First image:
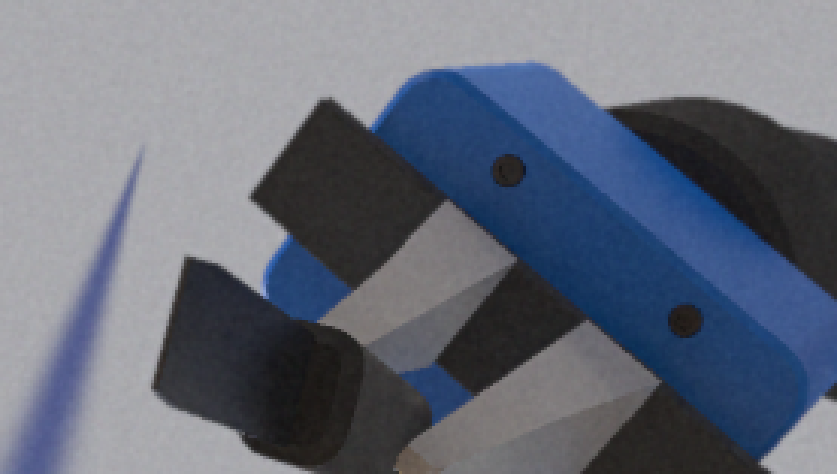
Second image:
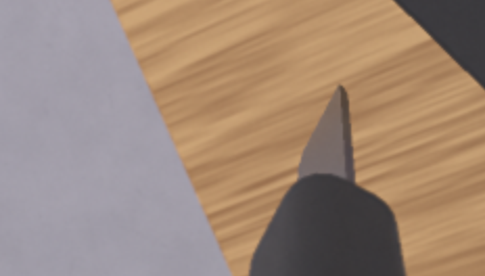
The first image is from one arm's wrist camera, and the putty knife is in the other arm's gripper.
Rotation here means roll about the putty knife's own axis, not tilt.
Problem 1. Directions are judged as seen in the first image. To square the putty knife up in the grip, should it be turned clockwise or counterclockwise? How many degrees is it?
clockwise, 28 degrees

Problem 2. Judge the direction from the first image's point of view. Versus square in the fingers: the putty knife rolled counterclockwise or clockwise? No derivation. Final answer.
counterclockwise

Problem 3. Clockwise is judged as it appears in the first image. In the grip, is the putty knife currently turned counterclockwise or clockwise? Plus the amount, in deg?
counterclockwise, 28 degrees
